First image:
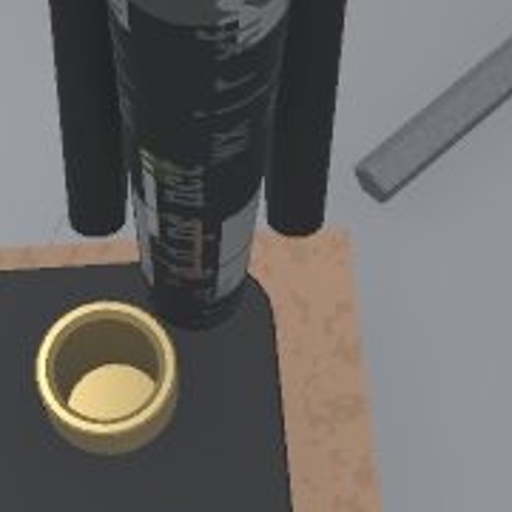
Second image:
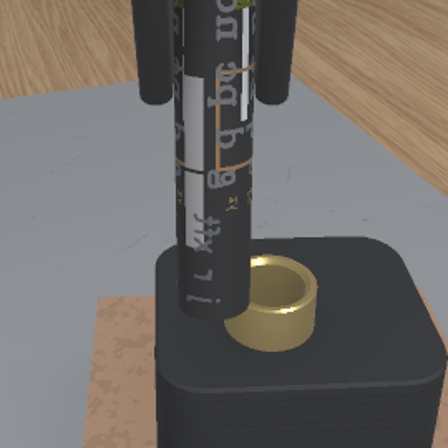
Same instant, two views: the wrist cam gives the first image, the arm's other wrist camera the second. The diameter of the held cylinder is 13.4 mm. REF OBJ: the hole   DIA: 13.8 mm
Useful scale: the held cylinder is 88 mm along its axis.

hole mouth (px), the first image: (105, 365)
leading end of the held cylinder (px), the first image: (194, 280)
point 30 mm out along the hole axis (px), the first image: (87, 279)
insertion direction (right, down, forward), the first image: [0.01, 0.40, 0.92]
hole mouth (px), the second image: (270, 281)
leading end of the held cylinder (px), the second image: (213, 300)
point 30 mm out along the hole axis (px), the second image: (278, 147)
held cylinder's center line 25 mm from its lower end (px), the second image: (213, 175)
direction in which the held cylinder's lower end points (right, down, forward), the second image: [0.00, 0.95, 0.31]
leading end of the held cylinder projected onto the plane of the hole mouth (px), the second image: (213, 315)
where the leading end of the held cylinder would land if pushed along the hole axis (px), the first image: (194, 290)

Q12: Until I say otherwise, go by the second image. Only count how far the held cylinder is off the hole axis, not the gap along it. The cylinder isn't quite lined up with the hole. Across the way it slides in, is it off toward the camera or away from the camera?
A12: toward

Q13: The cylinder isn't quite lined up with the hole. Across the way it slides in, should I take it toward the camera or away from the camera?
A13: away

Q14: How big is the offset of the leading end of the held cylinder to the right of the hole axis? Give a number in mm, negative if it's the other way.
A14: -11

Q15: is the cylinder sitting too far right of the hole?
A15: no

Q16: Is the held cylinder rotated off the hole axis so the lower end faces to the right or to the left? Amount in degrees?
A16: 1.0° right

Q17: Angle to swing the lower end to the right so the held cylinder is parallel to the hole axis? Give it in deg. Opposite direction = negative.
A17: -1.0

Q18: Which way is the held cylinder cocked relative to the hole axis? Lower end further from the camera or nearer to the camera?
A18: nearer

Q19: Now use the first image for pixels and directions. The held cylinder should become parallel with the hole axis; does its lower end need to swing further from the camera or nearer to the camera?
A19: nearer
